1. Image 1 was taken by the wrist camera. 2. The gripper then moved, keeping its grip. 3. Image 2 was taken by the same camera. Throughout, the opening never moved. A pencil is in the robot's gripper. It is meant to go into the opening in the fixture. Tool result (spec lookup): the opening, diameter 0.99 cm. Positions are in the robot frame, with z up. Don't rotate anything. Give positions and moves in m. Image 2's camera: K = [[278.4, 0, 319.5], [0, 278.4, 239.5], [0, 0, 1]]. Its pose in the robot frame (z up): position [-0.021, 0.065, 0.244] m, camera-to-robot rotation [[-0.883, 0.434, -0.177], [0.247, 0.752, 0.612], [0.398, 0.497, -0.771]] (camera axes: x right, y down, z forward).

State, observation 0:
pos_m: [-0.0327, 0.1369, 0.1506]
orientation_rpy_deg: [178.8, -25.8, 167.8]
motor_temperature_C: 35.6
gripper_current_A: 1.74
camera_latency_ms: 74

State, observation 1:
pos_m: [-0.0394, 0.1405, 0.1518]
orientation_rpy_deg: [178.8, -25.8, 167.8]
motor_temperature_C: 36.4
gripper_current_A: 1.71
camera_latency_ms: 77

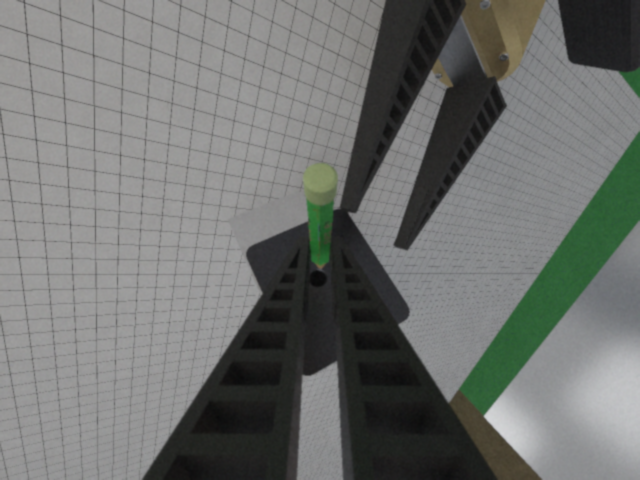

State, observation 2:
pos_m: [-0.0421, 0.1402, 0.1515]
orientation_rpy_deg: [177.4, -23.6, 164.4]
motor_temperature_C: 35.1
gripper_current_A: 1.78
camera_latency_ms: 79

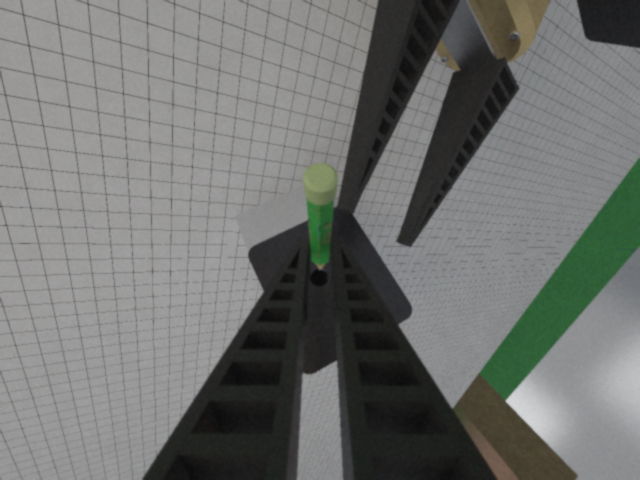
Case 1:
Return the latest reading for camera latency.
79 ms
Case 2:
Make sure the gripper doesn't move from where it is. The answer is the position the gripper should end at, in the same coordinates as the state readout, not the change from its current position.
[-0.0421, 0.1402, 0.1515]
